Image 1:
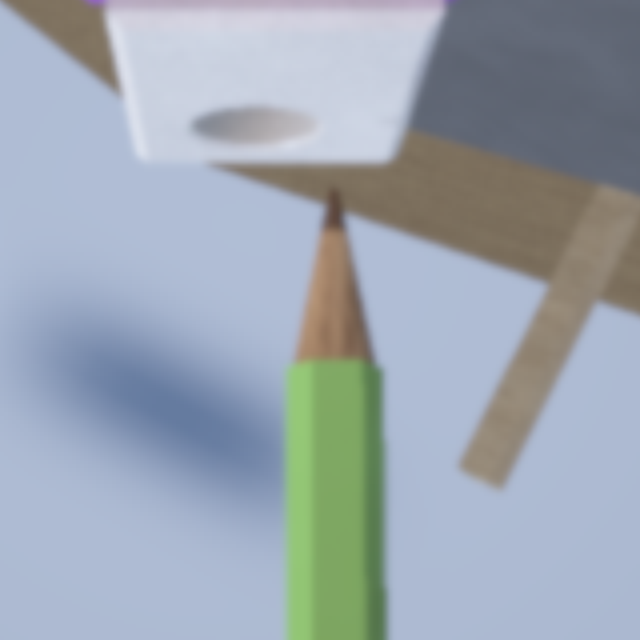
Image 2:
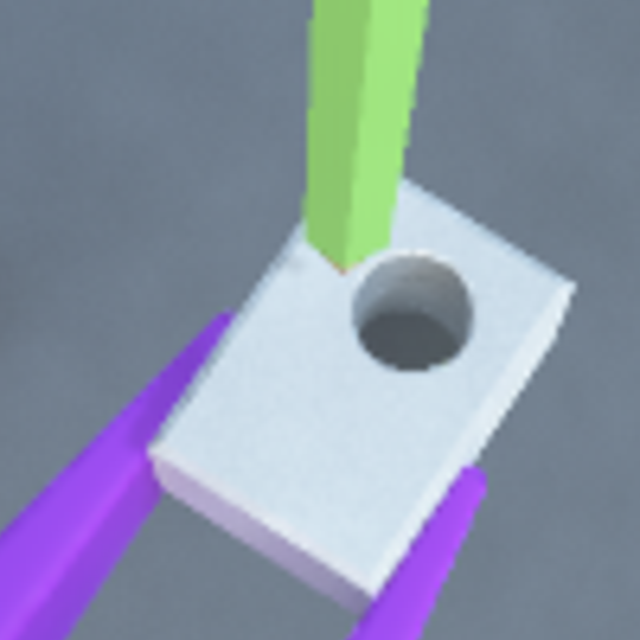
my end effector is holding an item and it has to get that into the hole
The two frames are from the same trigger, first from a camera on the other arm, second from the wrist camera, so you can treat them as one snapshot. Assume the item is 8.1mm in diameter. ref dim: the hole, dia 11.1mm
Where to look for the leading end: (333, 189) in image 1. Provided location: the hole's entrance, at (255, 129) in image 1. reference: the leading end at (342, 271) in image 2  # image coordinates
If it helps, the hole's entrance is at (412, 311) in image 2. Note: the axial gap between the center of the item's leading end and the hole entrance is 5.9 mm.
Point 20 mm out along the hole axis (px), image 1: (256, 356)
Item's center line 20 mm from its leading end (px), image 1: (335, 424)
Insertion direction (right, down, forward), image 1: [0.00, -0.97, 0.25]
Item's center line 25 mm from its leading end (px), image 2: (351, 186)
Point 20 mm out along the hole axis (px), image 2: (421, 253)
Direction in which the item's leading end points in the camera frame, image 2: [-0.02, 0.22, 0.97]
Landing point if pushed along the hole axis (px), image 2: (342, 287)
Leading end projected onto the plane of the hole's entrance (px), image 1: (332, 123)
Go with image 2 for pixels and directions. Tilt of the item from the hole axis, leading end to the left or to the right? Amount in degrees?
1° left
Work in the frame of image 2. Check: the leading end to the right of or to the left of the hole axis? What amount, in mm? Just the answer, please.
6 mm left
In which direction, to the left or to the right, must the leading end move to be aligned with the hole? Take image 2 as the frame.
Right
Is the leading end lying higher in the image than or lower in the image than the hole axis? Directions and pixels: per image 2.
Higher
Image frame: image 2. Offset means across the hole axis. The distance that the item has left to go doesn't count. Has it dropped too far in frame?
No
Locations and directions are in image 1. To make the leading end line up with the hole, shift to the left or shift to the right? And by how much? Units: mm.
7 mm left
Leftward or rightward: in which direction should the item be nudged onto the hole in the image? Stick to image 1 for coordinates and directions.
Leftward
